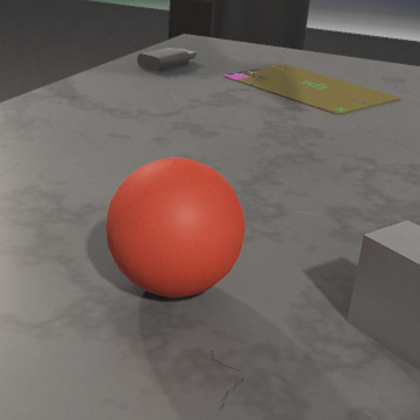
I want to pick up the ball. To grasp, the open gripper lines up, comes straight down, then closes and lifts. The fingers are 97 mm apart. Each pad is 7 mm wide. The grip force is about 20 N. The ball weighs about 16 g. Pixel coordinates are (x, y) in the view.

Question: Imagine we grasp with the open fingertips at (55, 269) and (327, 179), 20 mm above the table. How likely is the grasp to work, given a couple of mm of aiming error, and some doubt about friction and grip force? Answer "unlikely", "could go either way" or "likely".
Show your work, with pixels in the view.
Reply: Way in: clear.
The fingers overlap it by 17 mm from their tips.
Width at the pads: 36 mm
Once gripped, the pads press on it about 10° from head-on.
Weight: about 16 g
Center of mass: (175, 227), 4 mm horizontally from the middle of where it's gripped
The pads can hold that.
Answer: likely
